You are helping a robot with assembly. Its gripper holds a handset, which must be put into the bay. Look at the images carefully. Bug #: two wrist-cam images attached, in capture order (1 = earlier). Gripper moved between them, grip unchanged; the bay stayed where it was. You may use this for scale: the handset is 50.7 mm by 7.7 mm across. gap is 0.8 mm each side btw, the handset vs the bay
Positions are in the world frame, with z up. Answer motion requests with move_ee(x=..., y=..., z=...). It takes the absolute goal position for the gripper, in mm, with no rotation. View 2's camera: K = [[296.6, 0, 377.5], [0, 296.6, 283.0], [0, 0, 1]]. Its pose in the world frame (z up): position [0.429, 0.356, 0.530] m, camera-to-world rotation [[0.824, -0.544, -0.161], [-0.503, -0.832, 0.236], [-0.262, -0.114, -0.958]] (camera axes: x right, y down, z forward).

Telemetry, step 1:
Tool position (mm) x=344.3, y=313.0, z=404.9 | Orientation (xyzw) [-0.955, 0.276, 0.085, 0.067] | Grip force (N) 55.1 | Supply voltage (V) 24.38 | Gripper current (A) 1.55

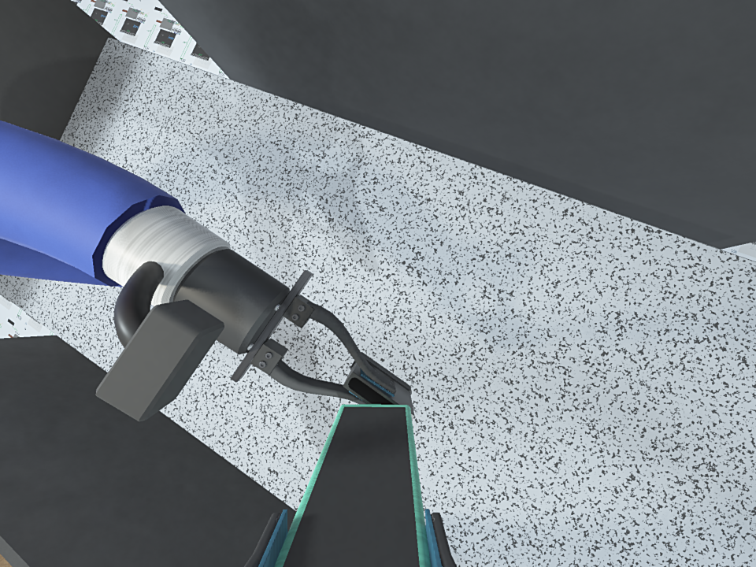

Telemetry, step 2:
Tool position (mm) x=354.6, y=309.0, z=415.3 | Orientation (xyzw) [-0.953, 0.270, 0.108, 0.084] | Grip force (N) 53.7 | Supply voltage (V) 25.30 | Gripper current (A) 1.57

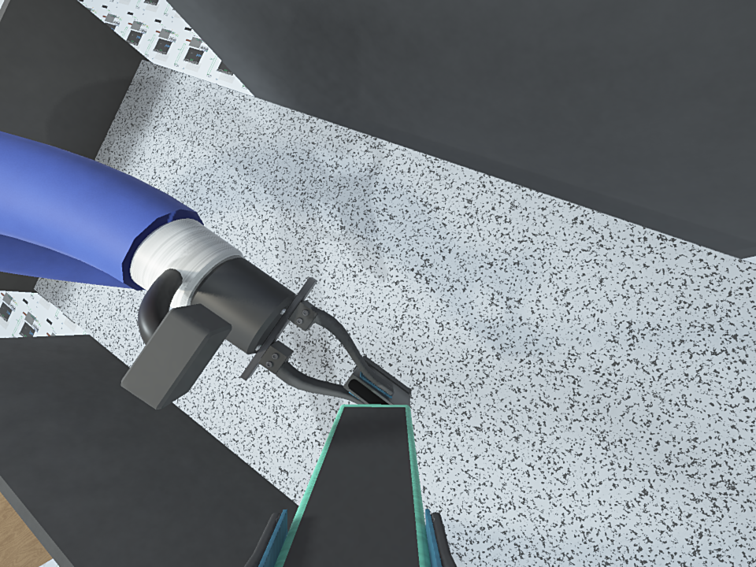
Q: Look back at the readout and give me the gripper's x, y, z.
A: x=354.6, y=309.0, z=415.3

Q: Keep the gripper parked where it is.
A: move_ee(x=354.6, y=309.0, z=415.3)

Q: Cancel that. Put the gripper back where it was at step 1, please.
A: move_ee(x=344.3, y=313.0, z=404.9)
